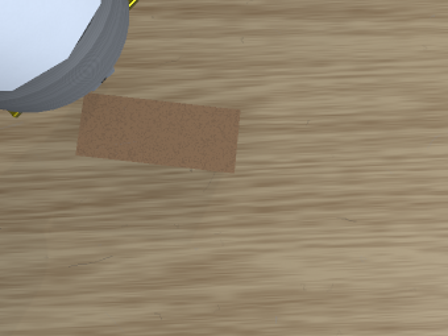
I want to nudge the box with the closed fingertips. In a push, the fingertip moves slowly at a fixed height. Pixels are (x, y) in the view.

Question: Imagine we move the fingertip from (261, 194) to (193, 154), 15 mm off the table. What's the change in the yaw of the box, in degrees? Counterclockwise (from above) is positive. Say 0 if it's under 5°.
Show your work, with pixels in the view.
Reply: In the view, it goes mostly left.
The center of mass is at (161, 134).
The push's line passes through the center of mass.
Pushing left, through the center of mass, slides it with almost no turn.
Answer: 0
